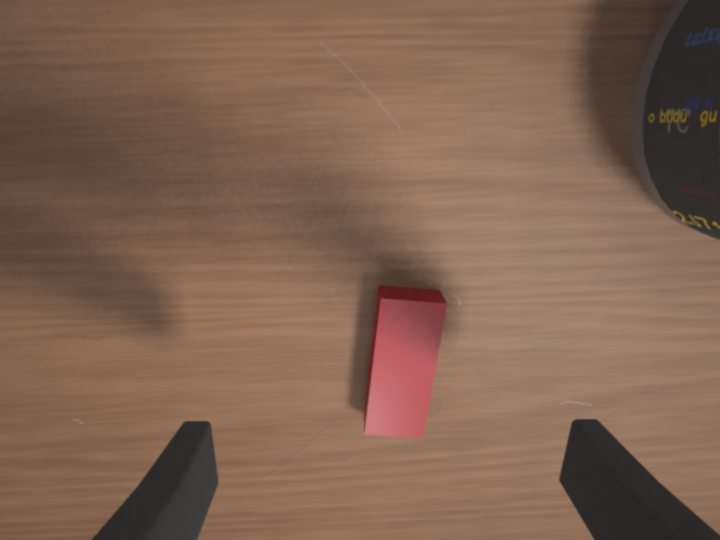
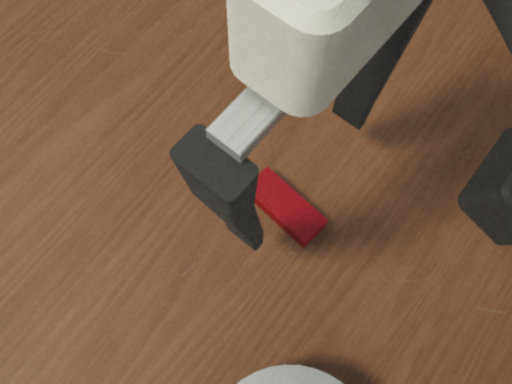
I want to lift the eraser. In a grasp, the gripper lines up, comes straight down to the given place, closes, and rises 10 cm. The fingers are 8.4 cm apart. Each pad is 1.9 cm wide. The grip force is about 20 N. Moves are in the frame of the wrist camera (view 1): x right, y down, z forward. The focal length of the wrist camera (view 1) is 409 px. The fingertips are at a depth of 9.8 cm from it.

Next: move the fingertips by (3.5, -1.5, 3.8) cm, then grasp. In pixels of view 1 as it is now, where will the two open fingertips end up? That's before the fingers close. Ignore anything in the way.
(361, 356) and (612, 355)

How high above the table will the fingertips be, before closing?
0.5 cm

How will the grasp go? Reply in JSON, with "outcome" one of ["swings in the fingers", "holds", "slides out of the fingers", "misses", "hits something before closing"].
{"outcome": "holds"}

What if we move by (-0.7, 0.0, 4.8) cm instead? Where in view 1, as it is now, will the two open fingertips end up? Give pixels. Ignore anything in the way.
(242, 393) and (478, 392)

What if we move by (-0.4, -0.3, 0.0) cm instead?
(198, 440) and (548, 438)

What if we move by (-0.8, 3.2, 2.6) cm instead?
(219, 522) and (497, 519)

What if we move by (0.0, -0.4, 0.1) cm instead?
(215, 435) and (563, 433)

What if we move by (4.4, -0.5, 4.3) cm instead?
(388, 381) and (630, 380)

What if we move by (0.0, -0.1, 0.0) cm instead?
(214, 451) and (565, 448)

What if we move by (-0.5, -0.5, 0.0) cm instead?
(193, 434) and (543, 432)

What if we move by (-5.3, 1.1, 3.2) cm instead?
(82, 443) and (349, 441)
